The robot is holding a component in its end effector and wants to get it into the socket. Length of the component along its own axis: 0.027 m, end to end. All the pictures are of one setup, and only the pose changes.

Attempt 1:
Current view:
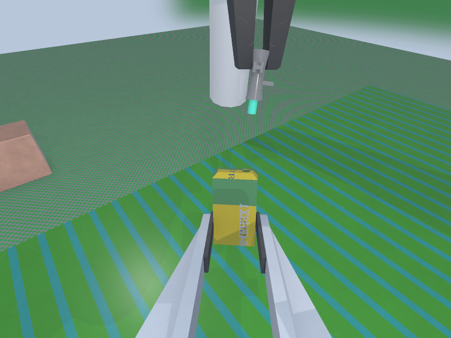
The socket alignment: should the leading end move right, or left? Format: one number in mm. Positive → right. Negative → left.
-2

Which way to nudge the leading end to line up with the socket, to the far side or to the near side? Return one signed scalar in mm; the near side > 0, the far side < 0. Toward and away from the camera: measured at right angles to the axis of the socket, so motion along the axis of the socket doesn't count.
-5

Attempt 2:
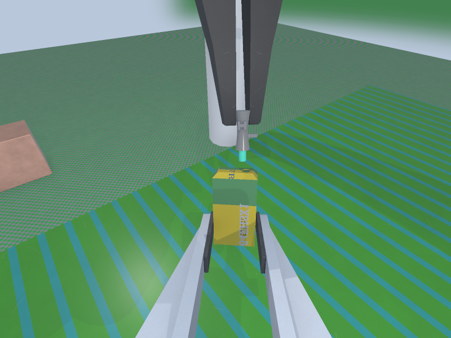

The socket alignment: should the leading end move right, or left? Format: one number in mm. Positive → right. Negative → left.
+2

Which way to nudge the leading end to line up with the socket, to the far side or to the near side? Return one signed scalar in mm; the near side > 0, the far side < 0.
+7

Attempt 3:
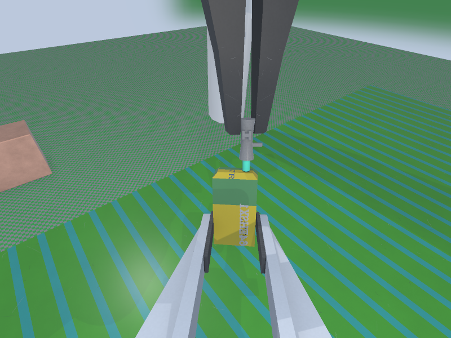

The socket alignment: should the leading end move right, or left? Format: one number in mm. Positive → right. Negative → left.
0

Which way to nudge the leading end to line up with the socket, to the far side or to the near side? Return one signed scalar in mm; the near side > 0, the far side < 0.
0

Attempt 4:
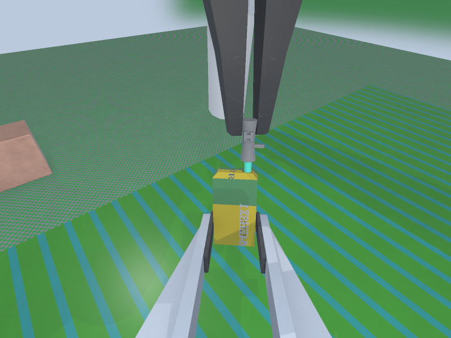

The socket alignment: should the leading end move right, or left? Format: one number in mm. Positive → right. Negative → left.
-1

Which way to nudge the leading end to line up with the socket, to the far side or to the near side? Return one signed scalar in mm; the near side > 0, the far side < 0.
-2

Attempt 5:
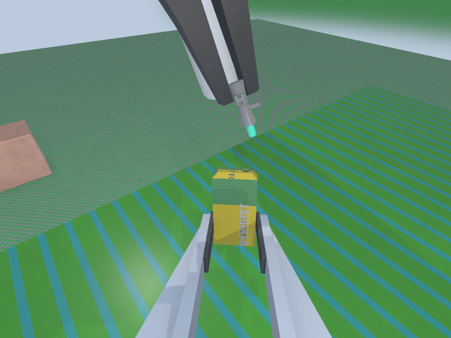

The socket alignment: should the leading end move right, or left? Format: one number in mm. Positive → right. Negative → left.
-3

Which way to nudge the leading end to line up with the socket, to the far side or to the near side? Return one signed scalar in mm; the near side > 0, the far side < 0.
+1
